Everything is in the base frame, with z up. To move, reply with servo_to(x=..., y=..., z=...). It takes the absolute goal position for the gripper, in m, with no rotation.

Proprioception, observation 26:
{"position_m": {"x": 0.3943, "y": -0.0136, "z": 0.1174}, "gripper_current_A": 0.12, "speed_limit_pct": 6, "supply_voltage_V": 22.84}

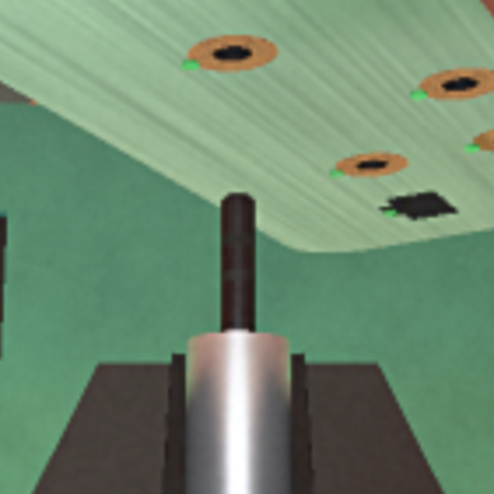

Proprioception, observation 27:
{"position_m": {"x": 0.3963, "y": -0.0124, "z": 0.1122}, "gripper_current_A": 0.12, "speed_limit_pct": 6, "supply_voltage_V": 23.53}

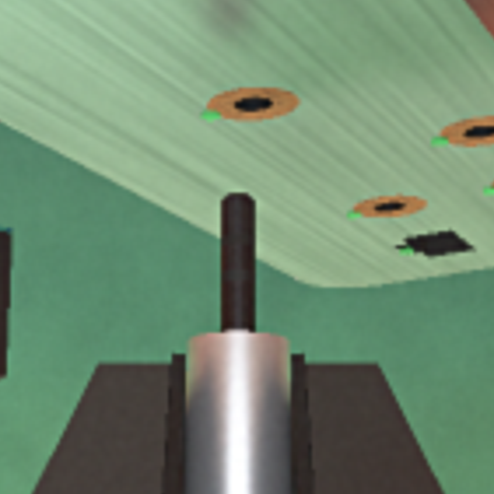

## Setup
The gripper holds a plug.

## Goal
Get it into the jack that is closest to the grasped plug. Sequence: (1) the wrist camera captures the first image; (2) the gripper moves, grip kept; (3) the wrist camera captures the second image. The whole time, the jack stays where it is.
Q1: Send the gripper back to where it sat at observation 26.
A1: servo_to(x=0.3943, y=-0.0136, z=0.1174)

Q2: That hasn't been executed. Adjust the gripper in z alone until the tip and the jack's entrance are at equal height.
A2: servo_to(x=0.3963, y=-0.0124, z=0.1032)
